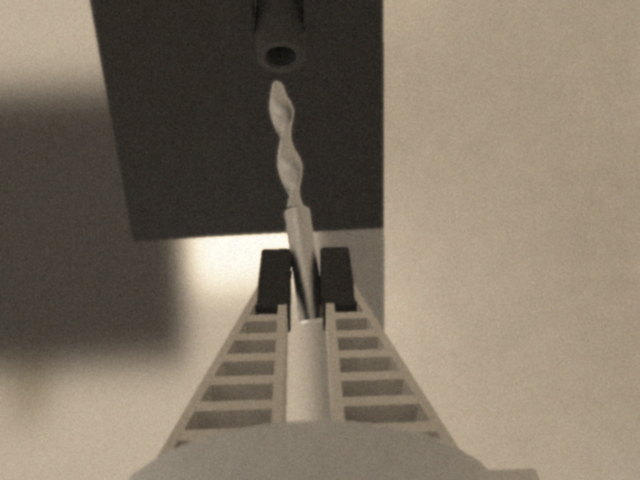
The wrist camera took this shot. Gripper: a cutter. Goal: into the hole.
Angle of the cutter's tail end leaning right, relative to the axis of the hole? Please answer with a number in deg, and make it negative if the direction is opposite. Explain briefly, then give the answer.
Leading end at (278, 87)
50 mm back along its center line: (298, 222)
If it were straight, that would be at (283, 224)
The difference has a component of 15.1 px right
At about 3.11 px/mm, that's 15.1 / 3.11 = 4.9 mm
Its tail end leans asin(4.9 / 50) = 6° that way, so its leading end points left
So: 6
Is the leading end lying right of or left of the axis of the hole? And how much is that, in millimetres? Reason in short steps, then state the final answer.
Leading end at (278, 87), hole at (281, 58)
Gap along the axis ≈ 9.1 mm
Pushed straight in, it lands at (277, 65)
Its miss has a component of 4.0 px left
Scale that way ≈ 2.85 px/mm
Offset = 4.0 / 2.85 = 1.4 mm
So: 1.4 mm left
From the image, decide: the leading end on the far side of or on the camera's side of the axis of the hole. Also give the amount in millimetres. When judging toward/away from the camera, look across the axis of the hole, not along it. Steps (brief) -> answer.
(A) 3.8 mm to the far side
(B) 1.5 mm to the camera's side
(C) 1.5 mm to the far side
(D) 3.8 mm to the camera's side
Leading end at (278, 87), hole at (281, 58)
Gap along the axis ≈ 9.1 mm
Pushed straight in, it lands at (277, 65)
Its miss has a component of 7.0 px away from the camera
Scale that way ≈ 1.82 px/mm
Offset = 7.0 / 1.82 = 3.8 mm
So: A
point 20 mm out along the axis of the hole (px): (283, 109)
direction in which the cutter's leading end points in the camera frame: [-0.15, -0.96, 0.25]
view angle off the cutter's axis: 56 deg
